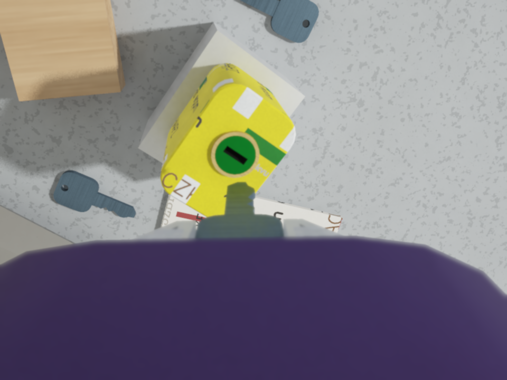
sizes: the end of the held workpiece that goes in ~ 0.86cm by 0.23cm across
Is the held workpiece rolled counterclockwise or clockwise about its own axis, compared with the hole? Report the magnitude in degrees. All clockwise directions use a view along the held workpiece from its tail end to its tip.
37° counterclockwise
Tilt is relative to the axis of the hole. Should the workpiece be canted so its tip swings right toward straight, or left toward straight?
Left
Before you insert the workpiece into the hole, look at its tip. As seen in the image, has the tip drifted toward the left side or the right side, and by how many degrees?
The right side, 5 degrees
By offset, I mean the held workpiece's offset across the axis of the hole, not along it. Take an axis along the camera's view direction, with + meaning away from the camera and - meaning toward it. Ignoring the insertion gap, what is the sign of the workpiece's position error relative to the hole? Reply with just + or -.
+
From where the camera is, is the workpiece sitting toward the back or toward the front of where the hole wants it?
back
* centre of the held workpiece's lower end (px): [241, 185]
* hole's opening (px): [235, 155]
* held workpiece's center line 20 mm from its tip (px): [240, 212]
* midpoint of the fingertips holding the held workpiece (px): [240, 236]
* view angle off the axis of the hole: 20°
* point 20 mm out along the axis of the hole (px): [240, 176]
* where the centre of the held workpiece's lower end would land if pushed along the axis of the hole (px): [236, 160]
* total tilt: 6°
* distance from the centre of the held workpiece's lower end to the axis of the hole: 1.9 mm
